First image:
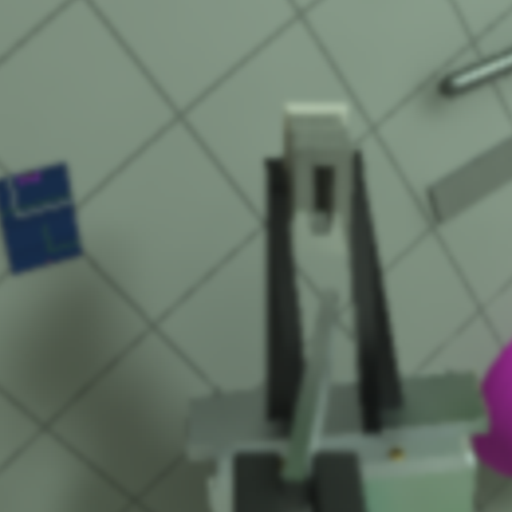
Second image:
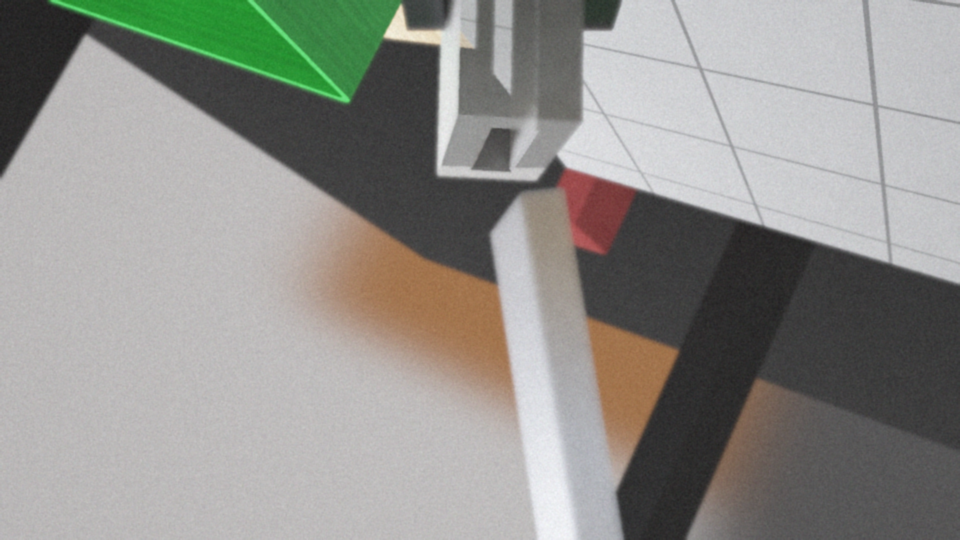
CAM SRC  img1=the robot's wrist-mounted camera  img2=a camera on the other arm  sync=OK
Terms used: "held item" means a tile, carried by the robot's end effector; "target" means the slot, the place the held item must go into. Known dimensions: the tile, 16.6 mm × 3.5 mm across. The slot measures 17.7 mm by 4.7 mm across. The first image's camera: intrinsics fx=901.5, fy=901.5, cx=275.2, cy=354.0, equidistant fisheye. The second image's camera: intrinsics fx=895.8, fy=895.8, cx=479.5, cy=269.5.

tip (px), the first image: [329, 319]
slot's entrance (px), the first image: [323, 202]
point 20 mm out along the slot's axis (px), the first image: [330, 238]
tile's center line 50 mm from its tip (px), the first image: [303, 453]
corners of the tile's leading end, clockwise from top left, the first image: [323, 286], [338, 288], [334, 350], [319, 349]
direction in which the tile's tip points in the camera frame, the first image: [0.14, -0.52, 0.84]
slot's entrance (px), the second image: [501, 151]
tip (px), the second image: [523, 211]
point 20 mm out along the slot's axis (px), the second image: [498, 324]
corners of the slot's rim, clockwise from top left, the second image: [492, 128], [535, 131], [509, 171], [472, 169]
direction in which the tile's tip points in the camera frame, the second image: [-0.15, -0.98, 0.12]
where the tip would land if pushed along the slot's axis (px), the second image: [525, 79]
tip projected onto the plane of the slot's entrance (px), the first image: [324, 294]
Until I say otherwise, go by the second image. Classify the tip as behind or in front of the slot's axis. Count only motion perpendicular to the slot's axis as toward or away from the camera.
in front
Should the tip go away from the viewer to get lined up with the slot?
yes
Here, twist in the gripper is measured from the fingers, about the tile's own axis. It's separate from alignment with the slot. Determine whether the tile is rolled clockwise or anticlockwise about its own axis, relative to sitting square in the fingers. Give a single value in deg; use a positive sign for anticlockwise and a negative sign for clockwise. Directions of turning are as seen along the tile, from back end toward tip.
0
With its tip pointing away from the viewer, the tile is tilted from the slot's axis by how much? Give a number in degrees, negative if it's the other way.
-1
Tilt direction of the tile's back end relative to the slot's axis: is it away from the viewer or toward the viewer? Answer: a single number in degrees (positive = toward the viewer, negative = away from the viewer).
-1
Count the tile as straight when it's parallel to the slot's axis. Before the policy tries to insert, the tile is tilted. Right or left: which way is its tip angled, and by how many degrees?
Left, 10 degrees
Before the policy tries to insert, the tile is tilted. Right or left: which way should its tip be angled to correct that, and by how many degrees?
Right, 10 degrees
